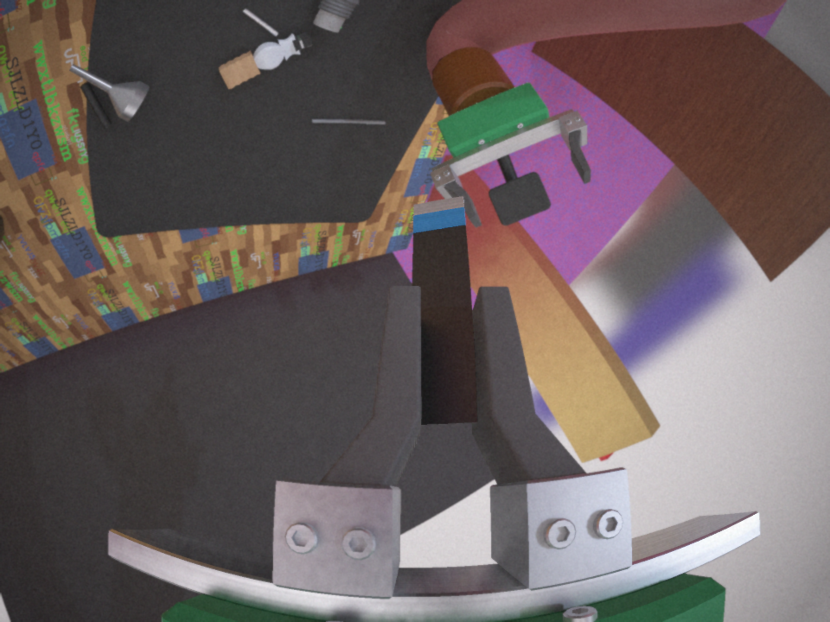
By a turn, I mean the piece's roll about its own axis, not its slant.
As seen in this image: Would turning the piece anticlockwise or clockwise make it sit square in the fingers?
Clockwise
